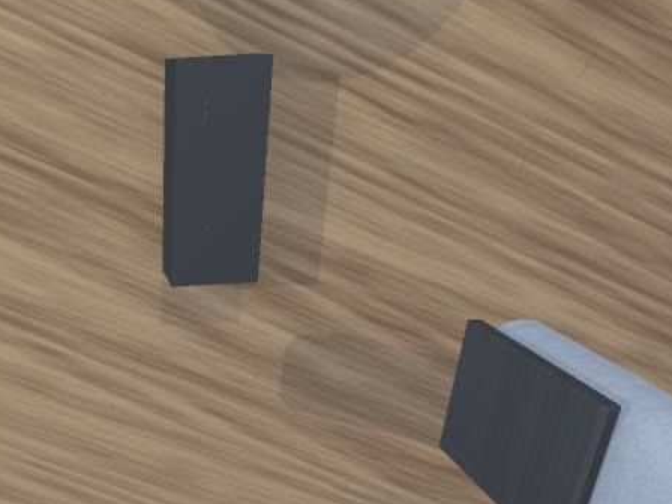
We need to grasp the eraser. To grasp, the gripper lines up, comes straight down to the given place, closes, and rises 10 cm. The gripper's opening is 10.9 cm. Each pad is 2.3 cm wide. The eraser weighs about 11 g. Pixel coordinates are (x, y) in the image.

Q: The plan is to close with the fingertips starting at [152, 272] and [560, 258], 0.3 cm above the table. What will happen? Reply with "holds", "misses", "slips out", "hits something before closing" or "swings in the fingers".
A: slips out
